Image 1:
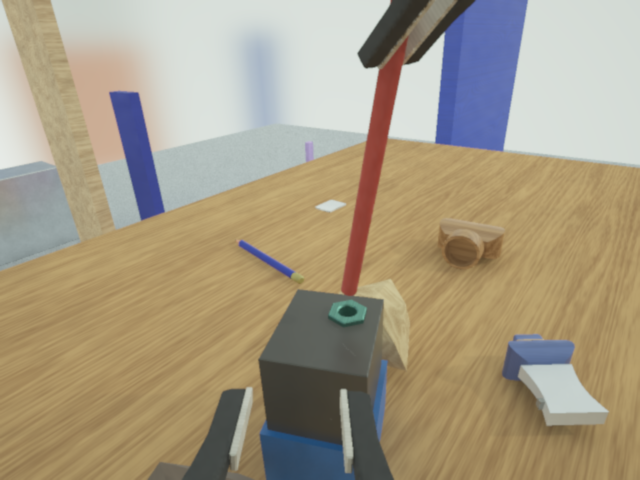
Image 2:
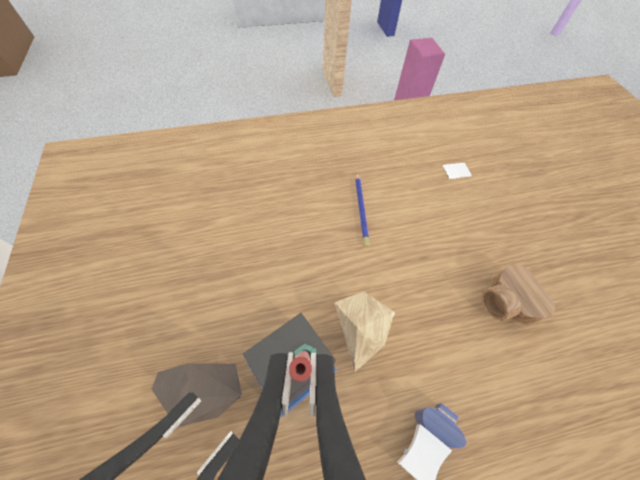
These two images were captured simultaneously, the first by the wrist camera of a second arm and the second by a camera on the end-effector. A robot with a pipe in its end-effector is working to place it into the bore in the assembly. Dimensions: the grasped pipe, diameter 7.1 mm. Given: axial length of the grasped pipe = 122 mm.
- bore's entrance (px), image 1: (347, 310)
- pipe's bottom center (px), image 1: (348, 290)
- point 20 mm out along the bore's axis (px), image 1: (347, 272)
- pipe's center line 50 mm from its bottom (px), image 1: (367, 188)
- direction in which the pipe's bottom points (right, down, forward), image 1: [-0.10, 0.82, 0.57]
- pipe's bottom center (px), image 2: (303, 356)
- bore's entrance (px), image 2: (305, 356)
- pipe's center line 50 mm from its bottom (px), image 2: (302, 359)
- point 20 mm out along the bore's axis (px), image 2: (305, 350)
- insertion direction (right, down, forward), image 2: [-0.03, 0.51, 0.86]
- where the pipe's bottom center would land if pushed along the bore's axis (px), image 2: (303, 359)
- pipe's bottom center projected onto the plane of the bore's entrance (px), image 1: (349, 313)

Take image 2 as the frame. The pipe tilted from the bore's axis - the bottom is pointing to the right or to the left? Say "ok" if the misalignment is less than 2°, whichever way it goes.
ok

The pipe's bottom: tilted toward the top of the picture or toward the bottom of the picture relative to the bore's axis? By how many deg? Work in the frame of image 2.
up, 12°

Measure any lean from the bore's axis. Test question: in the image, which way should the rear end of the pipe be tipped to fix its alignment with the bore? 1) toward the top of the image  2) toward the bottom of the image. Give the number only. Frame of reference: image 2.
1

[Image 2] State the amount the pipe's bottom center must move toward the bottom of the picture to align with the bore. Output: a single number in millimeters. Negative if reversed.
-2.2

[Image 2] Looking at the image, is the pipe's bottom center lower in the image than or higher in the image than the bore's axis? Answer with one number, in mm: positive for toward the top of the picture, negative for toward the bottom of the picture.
-2.2
